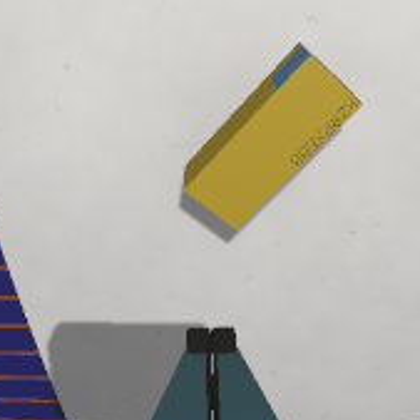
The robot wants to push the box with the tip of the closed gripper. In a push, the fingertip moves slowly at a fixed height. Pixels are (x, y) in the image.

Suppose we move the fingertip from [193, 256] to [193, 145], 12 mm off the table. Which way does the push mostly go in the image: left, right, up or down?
up

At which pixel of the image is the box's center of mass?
[268, 136]

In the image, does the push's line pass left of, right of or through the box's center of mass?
Left of it

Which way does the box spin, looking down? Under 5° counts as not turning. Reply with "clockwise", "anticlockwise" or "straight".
clockwise
